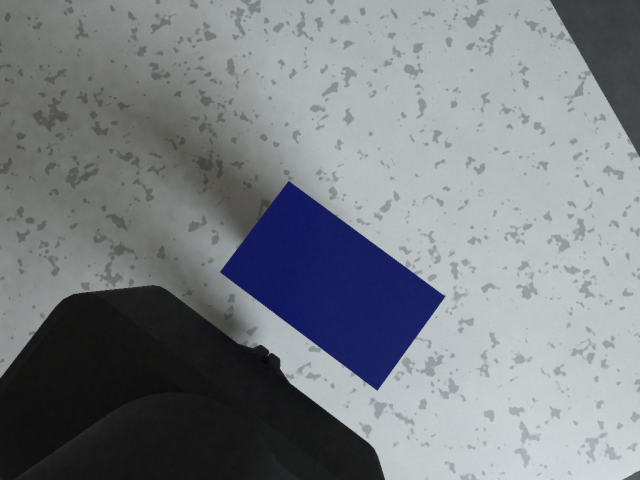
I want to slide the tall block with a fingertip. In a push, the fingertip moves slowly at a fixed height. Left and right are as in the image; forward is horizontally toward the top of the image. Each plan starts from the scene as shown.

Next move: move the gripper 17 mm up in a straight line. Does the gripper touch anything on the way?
No.

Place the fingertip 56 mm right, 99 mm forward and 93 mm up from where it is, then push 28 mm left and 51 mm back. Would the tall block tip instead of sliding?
Yes
